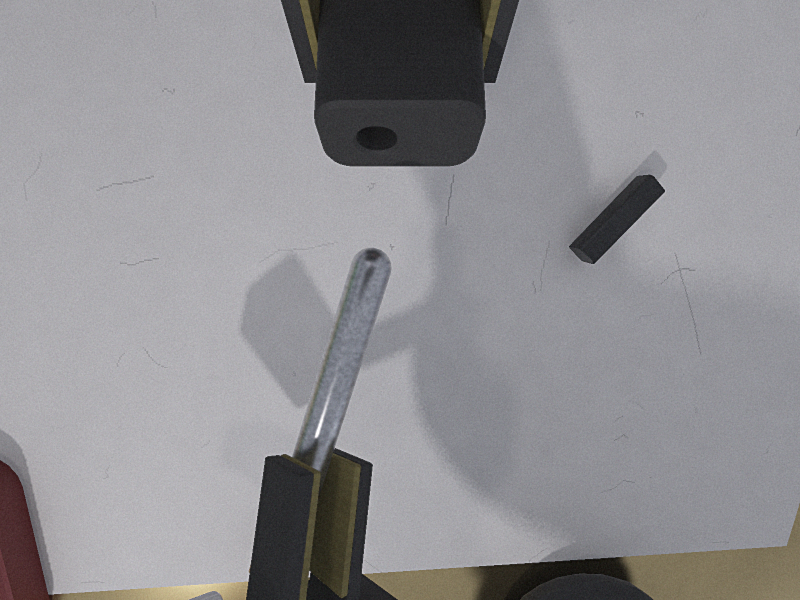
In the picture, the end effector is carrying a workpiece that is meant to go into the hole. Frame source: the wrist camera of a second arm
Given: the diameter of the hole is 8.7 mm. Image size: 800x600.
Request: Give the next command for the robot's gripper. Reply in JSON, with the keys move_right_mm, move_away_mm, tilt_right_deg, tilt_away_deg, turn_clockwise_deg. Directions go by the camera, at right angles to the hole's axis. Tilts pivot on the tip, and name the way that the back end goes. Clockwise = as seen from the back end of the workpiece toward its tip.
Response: {"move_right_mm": -0.4, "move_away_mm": -3.5, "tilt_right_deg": 17, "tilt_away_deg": -22, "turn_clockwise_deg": 0}
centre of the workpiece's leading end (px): (377, 248)
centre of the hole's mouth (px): (376, 141)
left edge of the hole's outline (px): (355, 140)
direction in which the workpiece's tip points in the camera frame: [0.31, -0.94, -0.14]
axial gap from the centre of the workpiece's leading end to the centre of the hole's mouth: 22.2 mm
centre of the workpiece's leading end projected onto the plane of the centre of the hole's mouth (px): (378, 151)
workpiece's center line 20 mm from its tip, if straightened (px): (376, 346)
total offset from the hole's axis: 3.5 mm
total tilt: 27 deg
